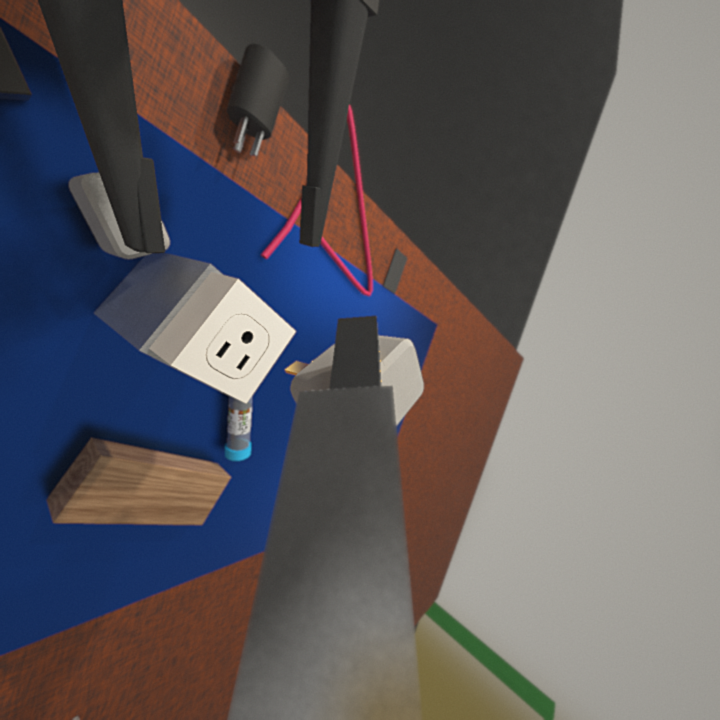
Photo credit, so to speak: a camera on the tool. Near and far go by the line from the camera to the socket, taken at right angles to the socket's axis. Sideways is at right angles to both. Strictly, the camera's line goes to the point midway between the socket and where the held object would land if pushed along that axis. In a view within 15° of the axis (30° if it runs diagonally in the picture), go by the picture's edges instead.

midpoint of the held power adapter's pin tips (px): (305, 371)
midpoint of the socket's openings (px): (240, 347)
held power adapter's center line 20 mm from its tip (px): (337, 380)
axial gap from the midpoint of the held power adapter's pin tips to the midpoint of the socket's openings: 38.0 mm
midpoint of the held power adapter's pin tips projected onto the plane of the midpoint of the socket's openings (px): (256, 348)
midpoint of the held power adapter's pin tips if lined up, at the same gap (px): (288, 372)
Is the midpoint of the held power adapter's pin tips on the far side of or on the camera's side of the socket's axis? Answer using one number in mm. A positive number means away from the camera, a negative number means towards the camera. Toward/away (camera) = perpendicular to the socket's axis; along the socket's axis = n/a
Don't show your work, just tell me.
8.5
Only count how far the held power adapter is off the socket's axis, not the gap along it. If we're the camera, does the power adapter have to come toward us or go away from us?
toward us
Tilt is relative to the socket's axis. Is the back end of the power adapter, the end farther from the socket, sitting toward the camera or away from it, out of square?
Toward the camera
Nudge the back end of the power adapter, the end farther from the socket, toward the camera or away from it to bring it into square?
Away from it
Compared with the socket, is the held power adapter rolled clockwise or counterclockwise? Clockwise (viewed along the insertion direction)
clockwise
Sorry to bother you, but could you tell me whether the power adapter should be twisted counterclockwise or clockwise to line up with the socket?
Counterclockwise
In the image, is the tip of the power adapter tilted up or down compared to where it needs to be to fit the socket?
down
